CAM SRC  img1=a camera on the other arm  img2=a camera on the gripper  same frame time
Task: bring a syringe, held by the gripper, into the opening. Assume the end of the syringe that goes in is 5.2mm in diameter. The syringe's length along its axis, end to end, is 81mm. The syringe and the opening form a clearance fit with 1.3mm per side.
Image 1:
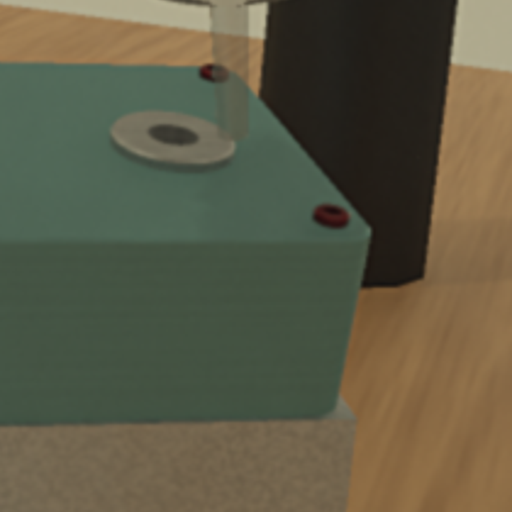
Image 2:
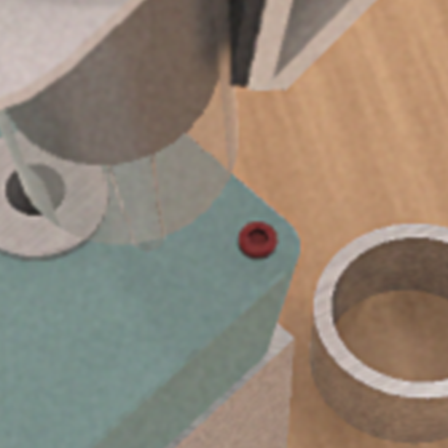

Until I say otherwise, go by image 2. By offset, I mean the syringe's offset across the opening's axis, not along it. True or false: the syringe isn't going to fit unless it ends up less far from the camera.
False
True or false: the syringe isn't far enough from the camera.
True
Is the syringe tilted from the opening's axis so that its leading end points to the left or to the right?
Right
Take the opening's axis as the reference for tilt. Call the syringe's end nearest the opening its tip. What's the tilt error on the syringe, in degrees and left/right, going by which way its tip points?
9° right
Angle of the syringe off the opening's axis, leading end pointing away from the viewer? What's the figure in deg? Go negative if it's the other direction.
4
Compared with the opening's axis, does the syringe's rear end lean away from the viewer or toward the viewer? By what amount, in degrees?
4 degrees toward
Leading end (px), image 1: [232, 135]
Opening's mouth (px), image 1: [173, 134]
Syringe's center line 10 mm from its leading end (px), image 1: [230, 68]
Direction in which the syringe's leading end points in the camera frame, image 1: [0.08, 0.94, 0.32]
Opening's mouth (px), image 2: [35, 189]
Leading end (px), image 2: [148, 235]
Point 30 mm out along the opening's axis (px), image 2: [29, 42]
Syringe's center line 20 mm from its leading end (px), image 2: [129, 155]
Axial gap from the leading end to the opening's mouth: 7.8 mm
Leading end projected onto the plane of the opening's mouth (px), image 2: [144, 266]
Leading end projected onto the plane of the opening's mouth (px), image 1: [224, 186]
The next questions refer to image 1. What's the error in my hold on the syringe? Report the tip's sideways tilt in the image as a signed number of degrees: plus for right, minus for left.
10°
